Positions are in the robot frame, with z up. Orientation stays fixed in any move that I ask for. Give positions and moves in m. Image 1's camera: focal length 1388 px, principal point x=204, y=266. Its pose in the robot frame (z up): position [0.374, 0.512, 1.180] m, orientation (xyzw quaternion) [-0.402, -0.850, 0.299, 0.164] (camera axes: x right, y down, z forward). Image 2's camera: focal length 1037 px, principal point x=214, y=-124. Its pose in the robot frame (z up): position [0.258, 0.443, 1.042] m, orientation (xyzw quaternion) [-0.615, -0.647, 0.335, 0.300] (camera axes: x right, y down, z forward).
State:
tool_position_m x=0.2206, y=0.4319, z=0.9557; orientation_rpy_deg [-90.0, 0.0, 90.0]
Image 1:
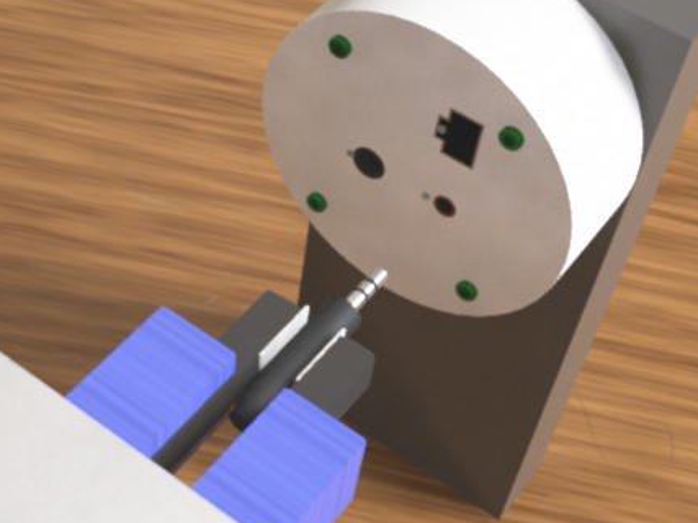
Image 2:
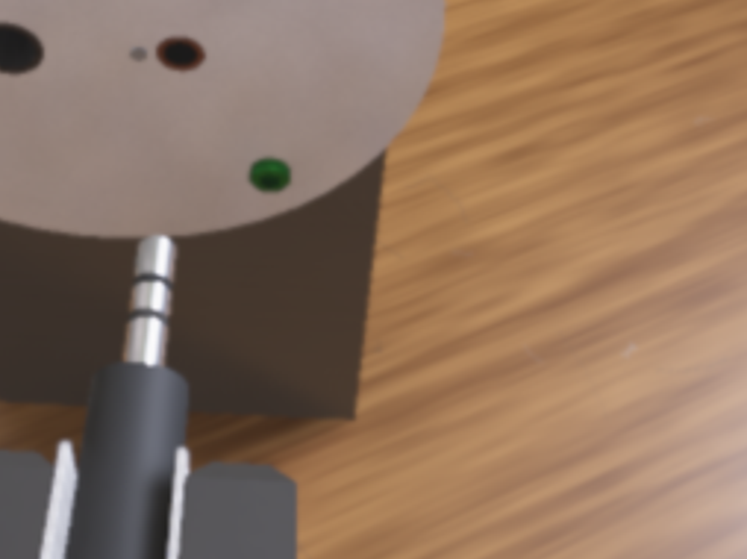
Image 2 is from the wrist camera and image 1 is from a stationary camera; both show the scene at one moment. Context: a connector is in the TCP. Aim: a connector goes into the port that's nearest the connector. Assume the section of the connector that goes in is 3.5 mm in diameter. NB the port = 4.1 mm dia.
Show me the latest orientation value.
[-90.0, 0.0, 90.0]

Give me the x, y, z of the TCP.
x=0.2206, y=0.4319, z=0.9557
